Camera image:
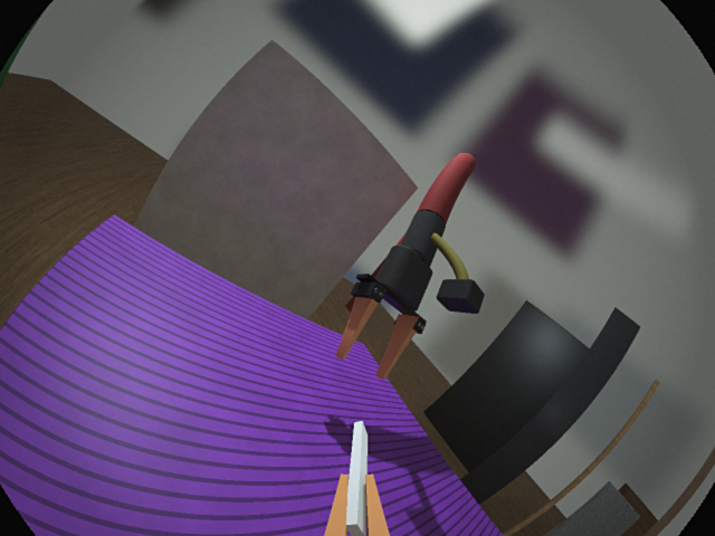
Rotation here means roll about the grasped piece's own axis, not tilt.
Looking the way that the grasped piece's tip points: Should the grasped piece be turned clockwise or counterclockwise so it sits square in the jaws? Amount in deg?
17° clockwise
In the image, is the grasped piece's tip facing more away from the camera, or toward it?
away
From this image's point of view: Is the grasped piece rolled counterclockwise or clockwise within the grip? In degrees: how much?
17° counterclockwise
